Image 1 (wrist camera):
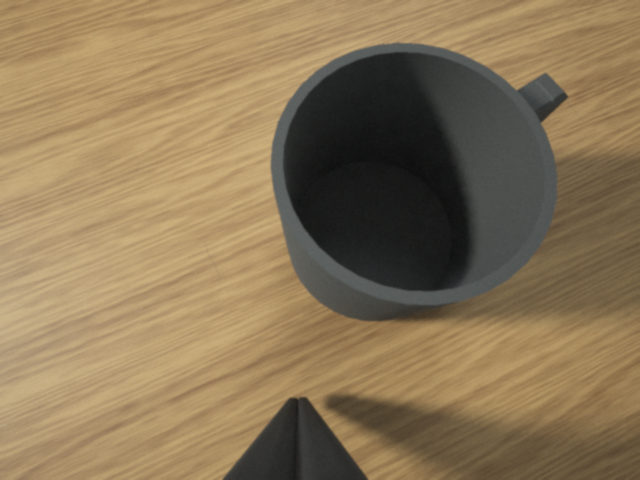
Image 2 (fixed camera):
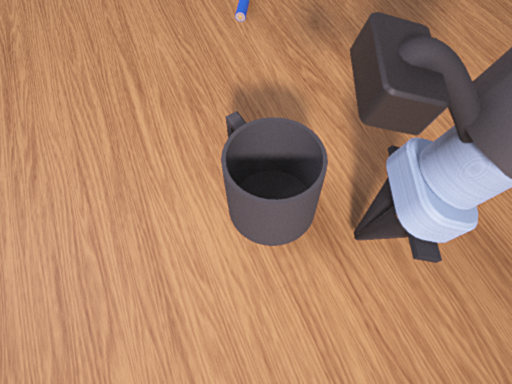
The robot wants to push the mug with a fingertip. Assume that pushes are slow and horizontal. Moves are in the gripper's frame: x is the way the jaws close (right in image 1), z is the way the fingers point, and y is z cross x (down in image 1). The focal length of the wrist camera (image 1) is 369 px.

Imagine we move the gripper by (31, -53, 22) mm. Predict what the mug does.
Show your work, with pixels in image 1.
The push goes from (298, 402) to (364, 261).
In image 1, it goes mostly up.
The center of mass is at (395, 206). Projected to the push's height, it's at (384, 223).
The push's line passes through the center of mass.
Pushing up, through the center of mass, slides it with almost no turn.
Answer: It slides along with almost no turn.
